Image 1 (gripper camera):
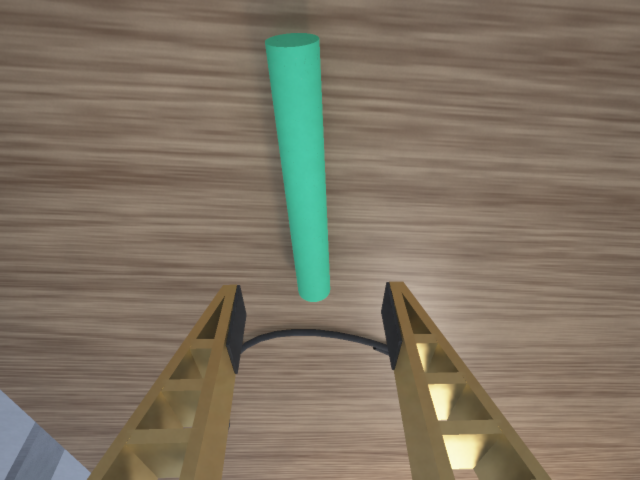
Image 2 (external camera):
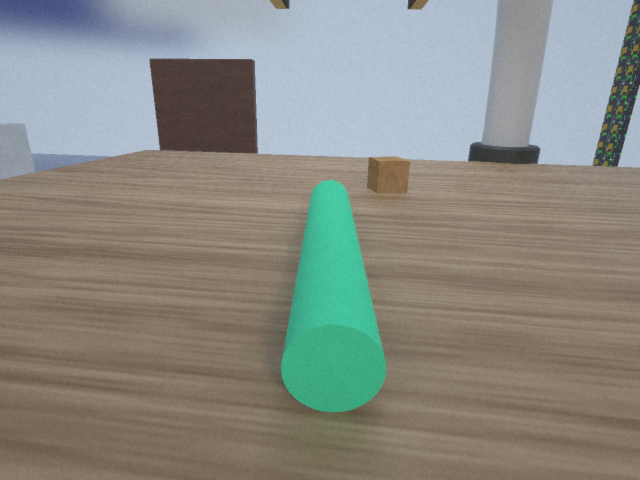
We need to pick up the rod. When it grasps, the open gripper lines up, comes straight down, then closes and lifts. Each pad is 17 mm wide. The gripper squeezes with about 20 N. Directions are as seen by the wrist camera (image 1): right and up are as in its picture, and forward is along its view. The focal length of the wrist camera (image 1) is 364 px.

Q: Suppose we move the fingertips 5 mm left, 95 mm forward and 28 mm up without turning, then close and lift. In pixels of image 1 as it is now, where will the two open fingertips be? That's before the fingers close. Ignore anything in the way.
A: (266, 230) and (348, 229)

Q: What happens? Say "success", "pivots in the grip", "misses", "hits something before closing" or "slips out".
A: slips out

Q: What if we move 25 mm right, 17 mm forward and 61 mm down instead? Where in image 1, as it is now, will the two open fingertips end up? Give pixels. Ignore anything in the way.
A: (313, 442) and (437, 438)

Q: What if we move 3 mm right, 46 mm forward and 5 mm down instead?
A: (270, 294) and (373, 292)
